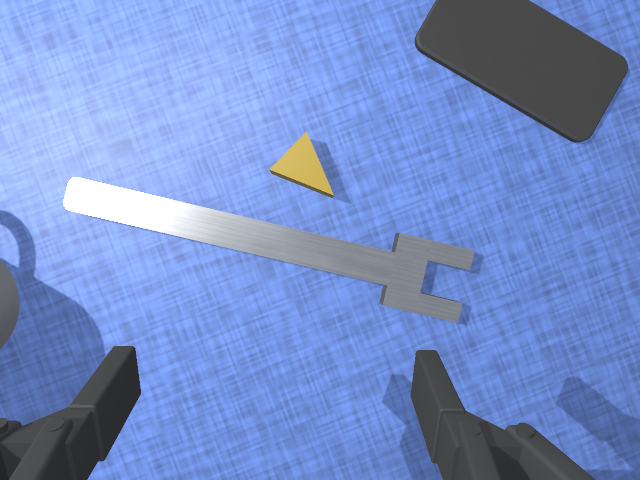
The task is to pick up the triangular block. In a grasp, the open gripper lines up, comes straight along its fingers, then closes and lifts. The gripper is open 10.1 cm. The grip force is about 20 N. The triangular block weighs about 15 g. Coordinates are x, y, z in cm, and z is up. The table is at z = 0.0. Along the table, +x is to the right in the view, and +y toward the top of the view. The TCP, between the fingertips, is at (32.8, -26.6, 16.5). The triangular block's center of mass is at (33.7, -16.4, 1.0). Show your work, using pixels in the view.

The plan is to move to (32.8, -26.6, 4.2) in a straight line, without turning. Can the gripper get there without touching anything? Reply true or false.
Path of the gripper's tip: (277, 372) to (290, 315)
Height above the table: 16.5 cm to 4.2 cm
Nothing is in the way.
Answer: true
